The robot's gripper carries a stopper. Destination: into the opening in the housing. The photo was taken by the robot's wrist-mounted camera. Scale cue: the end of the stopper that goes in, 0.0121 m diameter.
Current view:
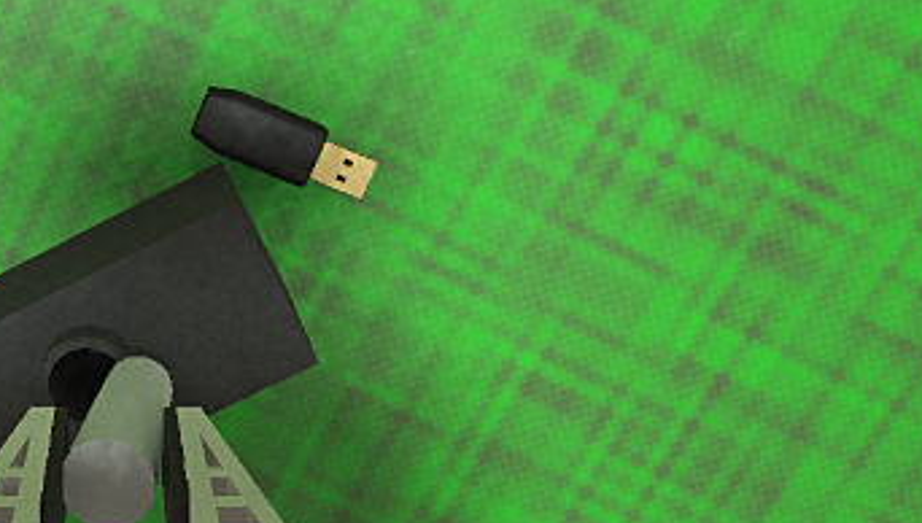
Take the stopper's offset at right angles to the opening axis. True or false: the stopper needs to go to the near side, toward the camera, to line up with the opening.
False
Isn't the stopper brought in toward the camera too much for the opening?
Yes
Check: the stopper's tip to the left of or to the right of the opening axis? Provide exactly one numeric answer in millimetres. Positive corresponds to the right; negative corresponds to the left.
8.7
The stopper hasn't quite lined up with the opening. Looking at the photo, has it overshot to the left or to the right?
It has overshot to the right.
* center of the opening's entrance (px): [86, 385]
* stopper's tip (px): [139, 388]
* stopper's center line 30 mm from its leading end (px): [114, 463]
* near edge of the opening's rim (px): [92, 348]
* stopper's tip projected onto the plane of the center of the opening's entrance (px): [139, 383]
